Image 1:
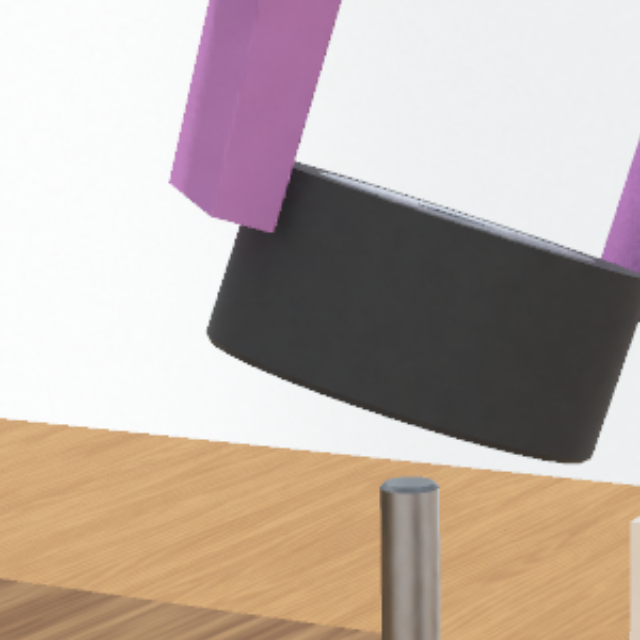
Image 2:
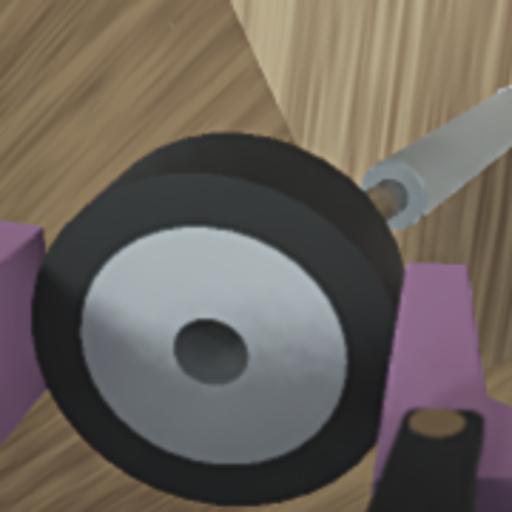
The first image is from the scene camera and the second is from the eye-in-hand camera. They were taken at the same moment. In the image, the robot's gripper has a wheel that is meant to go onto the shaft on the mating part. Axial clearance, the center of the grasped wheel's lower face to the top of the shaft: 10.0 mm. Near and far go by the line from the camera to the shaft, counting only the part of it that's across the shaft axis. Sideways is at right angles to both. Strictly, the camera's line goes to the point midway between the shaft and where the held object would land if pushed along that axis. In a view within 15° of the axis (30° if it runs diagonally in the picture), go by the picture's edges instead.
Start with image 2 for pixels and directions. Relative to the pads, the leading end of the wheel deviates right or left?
Left

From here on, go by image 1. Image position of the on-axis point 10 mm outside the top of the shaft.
(408, 397)

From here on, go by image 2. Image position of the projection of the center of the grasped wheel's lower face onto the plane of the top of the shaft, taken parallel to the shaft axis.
(275, 267)

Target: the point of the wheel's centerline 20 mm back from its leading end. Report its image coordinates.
(213, 346)

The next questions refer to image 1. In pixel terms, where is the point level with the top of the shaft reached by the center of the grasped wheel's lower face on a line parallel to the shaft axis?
(397, 484)

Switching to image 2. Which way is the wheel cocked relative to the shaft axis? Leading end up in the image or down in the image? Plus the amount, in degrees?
Up, 13°

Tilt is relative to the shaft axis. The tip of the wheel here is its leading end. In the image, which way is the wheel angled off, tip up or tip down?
Tip up

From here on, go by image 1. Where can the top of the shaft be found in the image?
(409, 482)

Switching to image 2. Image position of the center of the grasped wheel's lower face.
(242, 287)

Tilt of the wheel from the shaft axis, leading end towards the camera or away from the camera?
Away

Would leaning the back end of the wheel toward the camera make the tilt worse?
Yes

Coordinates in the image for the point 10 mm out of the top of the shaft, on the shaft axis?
(252, 286)

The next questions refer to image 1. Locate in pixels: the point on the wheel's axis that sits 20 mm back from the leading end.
(451, 232)

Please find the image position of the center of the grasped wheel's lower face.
(396, 399)

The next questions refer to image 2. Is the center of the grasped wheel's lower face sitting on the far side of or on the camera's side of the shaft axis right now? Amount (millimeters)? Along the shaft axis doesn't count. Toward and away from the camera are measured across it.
Far side, 2 mm

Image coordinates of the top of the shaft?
(285, 265)
